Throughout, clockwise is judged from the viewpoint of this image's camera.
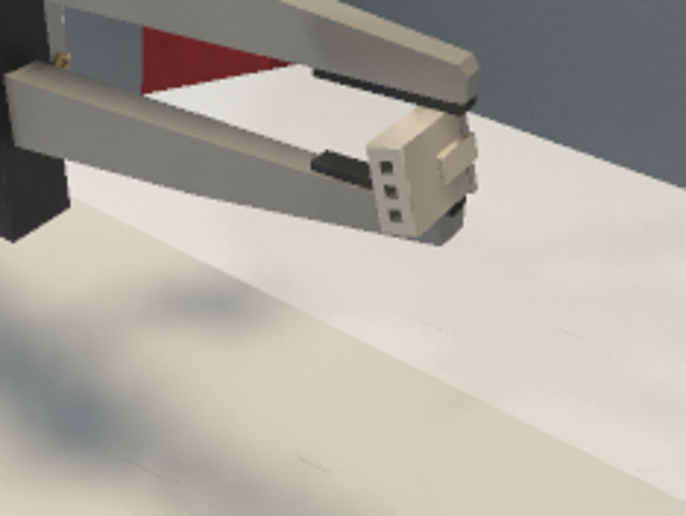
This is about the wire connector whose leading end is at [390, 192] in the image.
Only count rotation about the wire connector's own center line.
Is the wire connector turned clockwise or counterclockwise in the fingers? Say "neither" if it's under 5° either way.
Counterclockwise

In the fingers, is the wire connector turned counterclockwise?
Yes
